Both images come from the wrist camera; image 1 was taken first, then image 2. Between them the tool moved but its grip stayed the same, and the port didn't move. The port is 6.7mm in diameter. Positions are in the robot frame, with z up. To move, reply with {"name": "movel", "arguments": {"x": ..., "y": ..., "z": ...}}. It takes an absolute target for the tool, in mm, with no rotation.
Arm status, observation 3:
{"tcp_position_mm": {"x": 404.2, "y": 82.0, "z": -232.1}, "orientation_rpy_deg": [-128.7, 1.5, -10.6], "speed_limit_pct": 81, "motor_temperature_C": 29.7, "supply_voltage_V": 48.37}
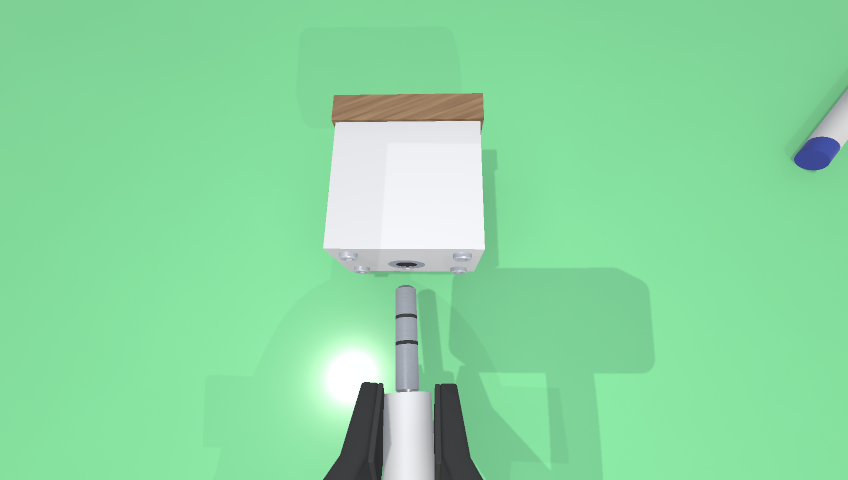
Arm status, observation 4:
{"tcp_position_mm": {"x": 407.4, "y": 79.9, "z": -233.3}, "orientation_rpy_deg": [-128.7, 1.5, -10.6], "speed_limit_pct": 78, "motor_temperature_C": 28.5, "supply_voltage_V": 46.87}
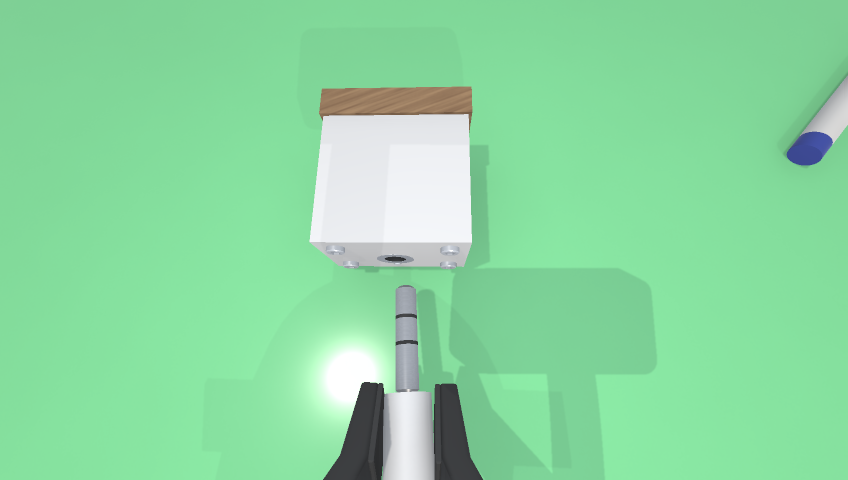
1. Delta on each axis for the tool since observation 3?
{"x": 3.2, "y": -2.1, "z": -1.2}
